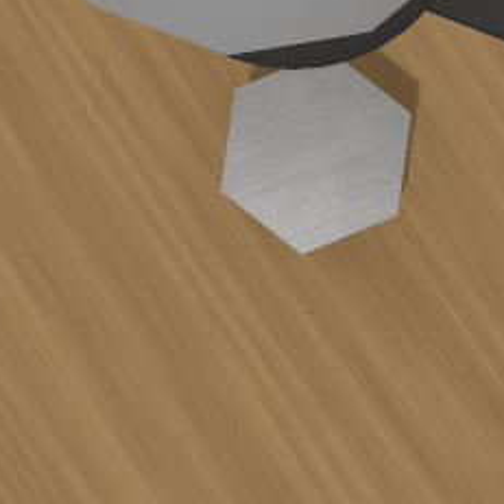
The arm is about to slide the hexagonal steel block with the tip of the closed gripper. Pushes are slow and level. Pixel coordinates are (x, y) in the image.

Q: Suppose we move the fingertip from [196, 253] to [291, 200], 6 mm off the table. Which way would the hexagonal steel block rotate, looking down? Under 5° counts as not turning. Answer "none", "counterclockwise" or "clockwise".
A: counterclockwise
